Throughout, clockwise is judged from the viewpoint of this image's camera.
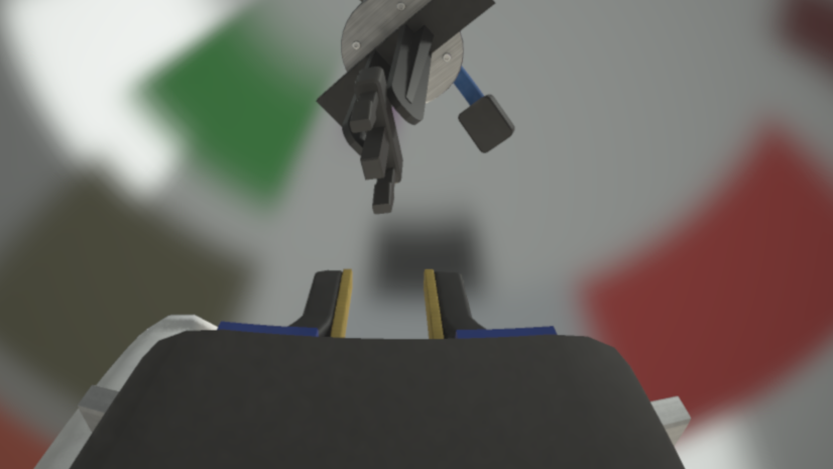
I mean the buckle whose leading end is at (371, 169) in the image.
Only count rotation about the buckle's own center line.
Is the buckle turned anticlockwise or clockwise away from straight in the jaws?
clockwise
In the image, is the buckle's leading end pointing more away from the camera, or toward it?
toward
